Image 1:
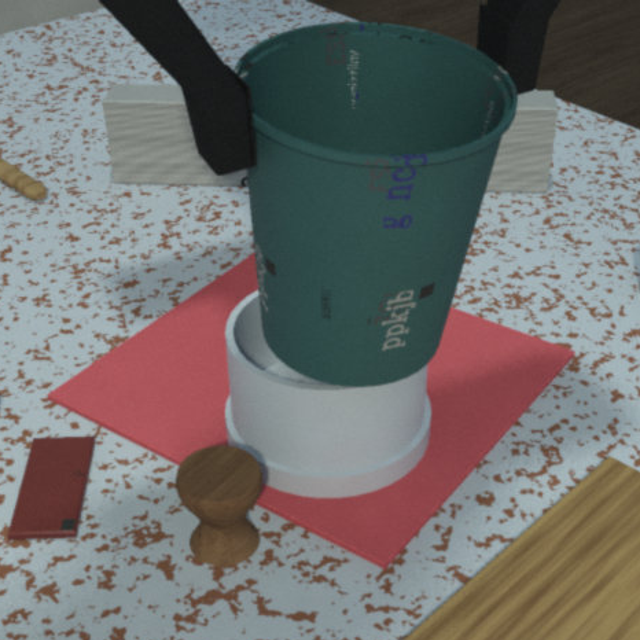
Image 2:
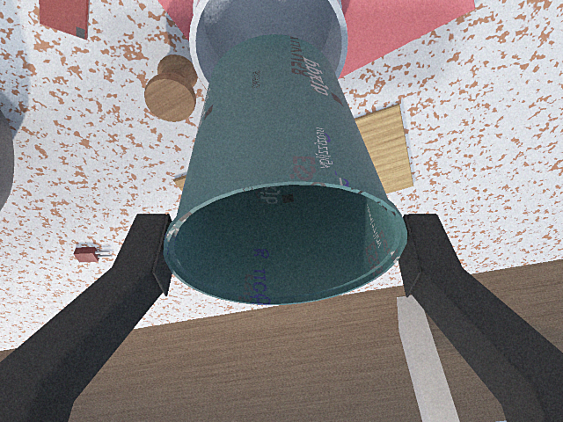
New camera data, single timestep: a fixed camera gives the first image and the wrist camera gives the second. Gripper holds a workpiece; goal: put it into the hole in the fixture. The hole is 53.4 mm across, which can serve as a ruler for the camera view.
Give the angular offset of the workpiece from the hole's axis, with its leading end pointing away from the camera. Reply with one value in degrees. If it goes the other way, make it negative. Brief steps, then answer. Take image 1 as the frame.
If it were straight, the workpiece would be seen about 56° from end-on
It's seen about 51° from end-on
Its rear end leans 56 - 51 = 5° nearer to the camera, so its leading end points further from the camera
Answer: +5
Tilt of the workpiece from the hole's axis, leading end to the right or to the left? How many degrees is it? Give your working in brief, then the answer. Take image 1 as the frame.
Leading end at (351, 326)
50 mm back along its center line: (367, 163)
If it were straight, that would be at (353, 154)
The difference has a component of 13.6 px to the right
At about 4.19 px/mm, that's 13.6 / 4.19 = 3.2 mm
Its rear end leans asin(3.2 / 50) = 4° that way, so its leading end points to the left
Answer: Left, 4°
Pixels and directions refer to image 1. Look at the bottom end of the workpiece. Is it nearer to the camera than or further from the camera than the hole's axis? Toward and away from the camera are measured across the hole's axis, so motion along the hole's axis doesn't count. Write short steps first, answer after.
Image 1: leading end at (351, 326), hole at (327, 327)
Image 2: leading end at (273, 95), hole at (269, 52)
Let g be the gap along the axis, d the offset away from image 1's camera, and s the offset to the right in image 1
s ≈ 6.7 mm
In image 1 it looks 0.2 mm out along the axis: 0.82 g + 0.57 d - 0.01 s = 0.2
In image 2 it looks 15.2 mm out along the axis: 0.43 g - 0.81 d + 0.41 s = 15.2
Solving: g = 8.0 mm, d = -11.1 mm
Answer: Nearer
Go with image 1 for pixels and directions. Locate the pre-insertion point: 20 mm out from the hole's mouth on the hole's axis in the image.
(327, 266)
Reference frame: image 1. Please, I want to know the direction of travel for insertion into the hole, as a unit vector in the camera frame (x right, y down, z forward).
[0.01, 0.78, 0.63]
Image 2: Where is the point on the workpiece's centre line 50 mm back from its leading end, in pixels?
(281, 199)
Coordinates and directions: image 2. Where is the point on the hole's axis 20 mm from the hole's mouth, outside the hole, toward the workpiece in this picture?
(270, 80)
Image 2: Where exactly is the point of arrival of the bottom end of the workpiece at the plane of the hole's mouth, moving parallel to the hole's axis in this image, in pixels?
(272, 84)
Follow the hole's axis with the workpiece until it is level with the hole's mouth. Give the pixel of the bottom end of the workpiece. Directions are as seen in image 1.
(351, 350)
